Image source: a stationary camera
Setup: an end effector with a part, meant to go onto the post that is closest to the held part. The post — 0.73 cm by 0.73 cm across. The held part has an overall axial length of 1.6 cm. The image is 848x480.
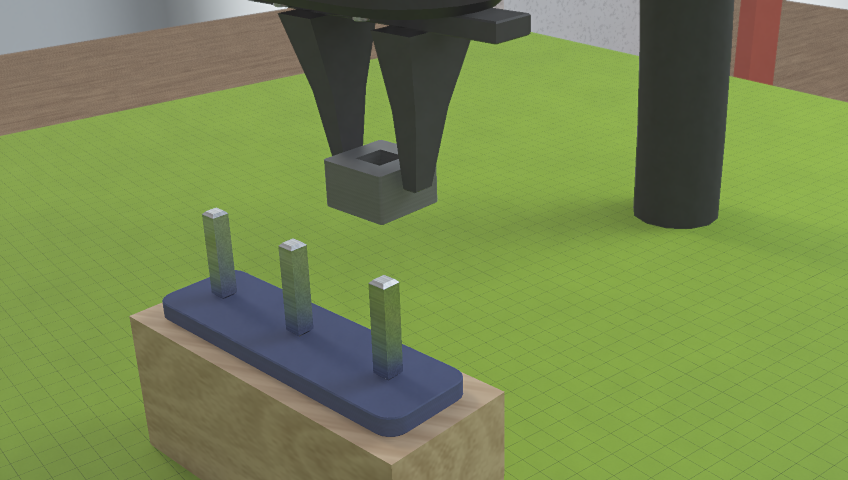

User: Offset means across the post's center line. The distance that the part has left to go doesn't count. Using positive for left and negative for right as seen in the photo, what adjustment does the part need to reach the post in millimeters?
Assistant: +1 mm
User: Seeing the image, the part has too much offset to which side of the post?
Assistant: The right
